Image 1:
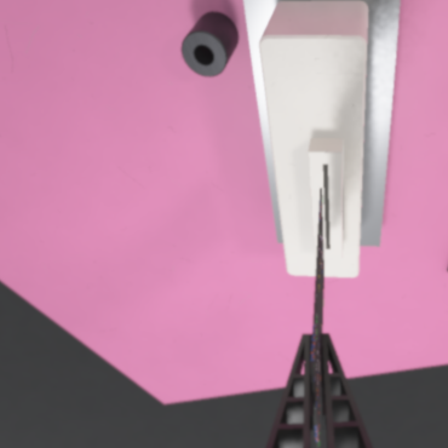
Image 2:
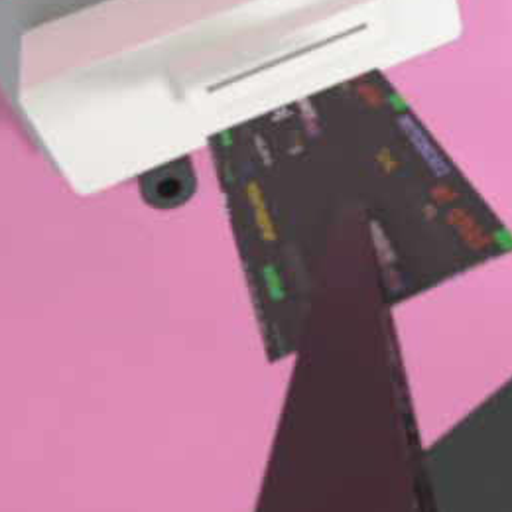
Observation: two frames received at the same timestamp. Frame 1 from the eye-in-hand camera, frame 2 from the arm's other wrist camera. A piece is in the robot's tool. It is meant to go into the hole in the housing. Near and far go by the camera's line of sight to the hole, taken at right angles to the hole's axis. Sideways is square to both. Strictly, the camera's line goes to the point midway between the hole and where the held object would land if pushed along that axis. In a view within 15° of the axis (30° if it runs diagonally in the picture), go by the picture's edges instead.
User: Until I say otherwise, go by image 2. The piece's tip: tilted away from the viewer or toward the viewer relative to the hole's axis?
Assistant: Away
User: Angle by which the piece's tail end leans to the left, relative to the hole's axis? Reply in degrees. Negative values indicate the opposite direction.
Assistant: 1
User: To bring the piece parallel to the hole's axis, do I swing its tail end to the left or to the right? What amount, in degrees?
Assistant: Right, 1 deg
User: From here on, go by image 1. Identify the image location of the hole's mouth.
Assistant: (326, 210)
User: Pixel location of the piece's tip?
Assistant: (322, 235)
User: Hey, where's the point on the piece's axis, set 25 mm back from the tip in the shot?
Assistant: (320, 275)
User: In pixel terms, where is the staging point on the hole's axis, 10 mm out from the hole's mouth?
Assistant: (325, 223)
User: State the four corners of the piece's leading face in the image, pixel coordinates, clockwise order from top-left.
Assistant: (320, 190), (322, 190), (324, 273), (322, 273)
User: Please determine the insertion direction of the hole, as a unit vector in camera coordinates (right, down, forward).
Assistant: [0.08, -0.70, 0.70]
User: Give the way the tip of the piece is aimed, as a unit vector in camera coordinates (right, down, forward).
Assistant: [0.02, -0.69, 0.72]
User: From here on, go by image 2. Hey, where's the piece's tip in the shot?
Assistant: (293, 101)
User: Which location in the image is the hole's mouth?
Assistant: (288, 57)
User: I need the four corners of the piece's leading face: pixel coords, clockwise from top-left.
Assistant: (209, 133), (373, 67), (374, 70), (210, 136)
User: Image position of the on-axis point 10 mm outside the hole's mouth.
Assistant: (297, 71)
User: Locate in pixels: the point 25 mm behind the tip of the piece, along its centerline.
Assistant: (316, 144)
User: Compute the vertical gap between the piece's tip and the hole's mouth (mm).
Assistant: 24.3 mm
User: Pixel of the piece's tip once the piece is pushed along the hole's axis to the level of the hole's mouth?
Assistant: (272, 63)
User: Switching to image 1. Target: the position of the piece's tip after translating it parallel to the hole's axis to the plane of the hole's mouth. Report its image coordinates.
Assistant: (326, 201)
